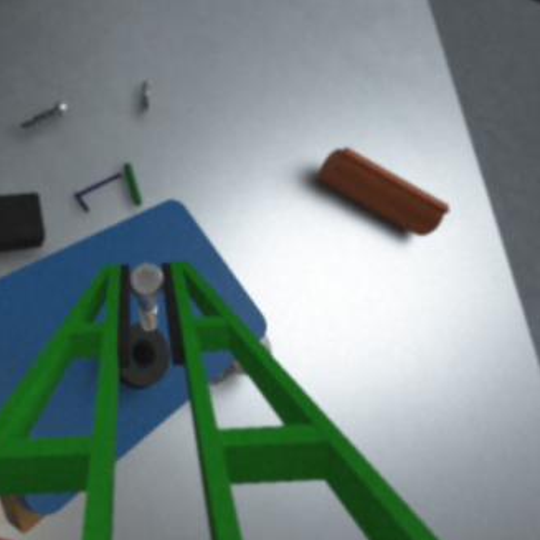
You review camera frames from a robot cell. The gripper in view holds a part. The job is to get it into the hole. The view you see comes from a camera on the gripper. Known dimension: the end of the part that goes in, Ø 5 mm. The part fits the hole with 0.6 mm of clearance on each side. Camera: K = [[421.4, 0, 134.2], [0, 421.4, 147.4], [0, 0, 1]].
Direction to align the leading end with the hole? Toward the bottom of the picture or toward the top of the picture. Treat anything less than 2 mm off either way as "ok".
down
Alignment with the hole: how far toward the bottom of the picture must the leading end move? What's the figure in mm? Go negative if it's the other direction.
4.7
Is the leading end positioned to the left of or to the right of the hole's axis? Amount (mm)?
2.9 mm left
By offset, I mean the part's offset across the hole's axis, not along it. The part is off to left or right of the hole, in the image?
Left
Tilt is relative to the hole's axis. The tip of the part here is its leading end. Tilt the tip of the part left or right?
Left
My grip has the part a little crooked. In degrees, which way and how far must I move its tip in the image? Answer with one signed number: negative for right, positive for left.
19.9°
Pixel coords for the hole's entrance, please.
[142, 353]
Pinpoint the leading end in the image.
[148, 322]
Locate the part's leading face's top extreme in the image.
[148, 314]
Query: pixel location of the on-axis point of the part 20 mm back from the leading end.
[147, 298]
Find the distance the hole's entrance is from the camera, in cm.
14.4 cm
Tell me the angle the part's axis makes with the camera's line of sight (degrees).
16.0
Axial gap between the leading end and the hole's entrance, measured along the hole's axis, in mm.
14.4 mm
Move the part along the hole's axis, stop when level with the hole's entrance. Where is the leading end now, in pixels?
[133, 336]
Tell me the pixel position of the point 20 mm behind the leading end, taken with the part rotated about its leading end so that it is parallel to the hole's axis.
[174, 299]
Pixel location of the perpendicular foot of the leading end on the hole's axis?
[158, 341]
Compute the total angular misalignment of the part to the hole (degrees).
19.9
